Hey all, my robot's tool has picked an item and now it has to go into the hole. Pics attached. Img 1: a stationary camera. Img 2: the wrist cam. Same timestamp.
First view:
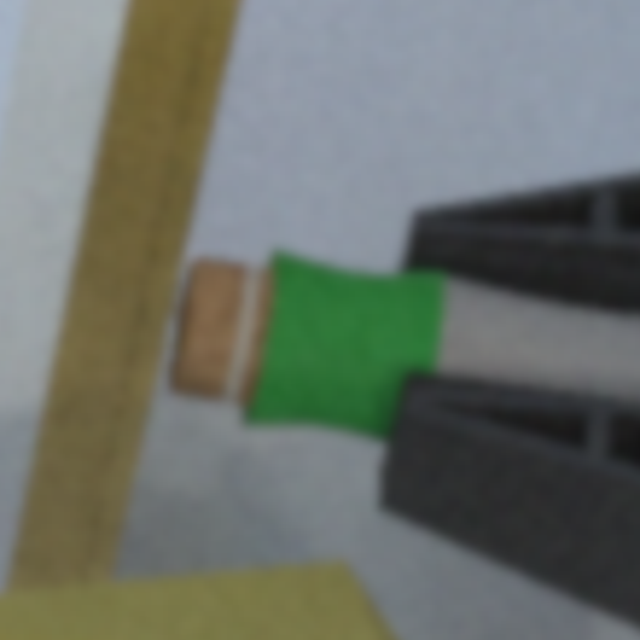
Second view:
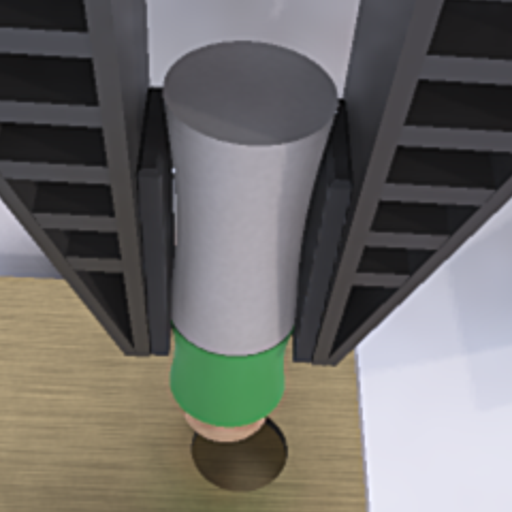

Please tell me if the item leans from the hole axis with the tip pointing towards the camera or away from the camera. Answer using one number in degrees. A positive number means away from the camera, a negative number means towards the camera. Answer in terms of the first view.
-1
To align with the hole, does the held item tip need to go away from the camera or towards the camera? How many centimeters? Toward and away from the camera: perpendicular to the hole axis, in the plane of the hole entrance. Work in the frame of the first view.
towards, 0.51 cm
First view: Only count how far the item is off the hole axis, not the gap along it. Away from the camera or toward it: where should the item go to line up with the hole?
Toward it
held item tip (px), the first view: (181,325)
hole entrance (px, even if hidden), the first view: (154,298)
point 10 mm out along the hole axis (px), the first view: (272,314)
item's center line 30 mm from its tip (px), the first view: (530,379)
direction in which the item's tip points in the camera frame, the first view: [-0.98, -0.16, 0.07]
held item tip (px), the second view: (224,407)
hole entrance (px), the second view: (239,448)
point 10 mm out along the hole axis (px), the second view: (244,410)
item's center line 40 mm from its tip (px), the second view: (244,166)
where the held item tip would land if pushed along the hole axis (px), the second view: (224,418)
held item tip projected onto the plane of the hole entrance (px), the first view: (147,320)
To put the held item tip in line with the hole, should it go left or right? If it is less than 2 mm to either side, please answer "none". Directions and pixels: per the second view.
right
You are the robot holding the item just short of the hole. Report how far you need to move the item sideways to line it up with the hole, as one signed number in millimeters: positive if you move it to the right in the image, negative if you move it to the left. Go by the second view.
+2.6 mm
